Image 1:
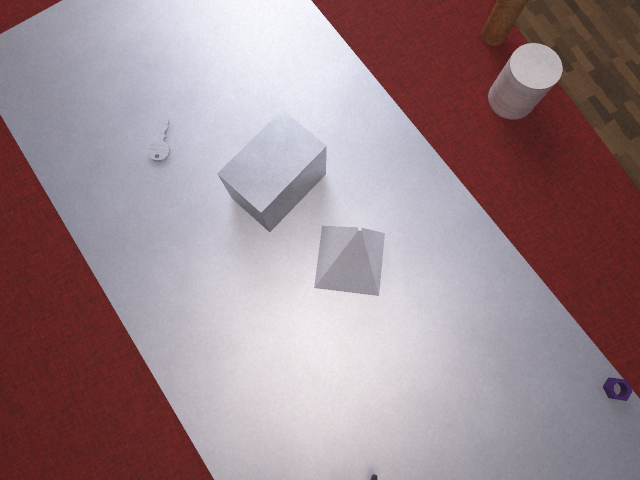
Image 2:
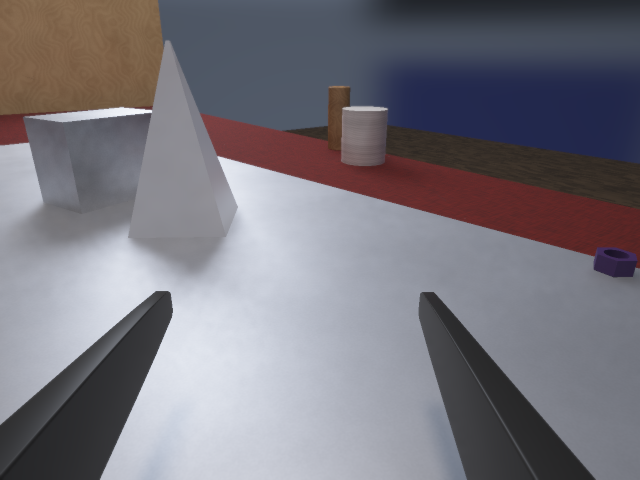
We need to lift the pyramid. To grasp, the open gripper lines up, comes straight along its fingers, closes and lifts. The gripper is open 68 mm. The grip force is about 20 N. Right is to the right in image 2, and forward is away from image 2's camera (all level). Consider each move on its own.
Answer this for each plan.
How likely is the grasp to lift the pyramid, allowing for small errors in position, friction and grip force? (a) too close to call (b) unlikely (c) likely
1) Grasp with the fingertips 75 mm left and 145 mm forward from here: c
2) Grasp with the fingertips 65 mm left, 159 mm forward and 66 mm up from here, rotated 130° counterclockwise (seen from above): b
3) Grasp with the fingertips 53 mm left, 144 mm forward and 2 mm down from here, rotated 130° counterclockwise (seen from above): b
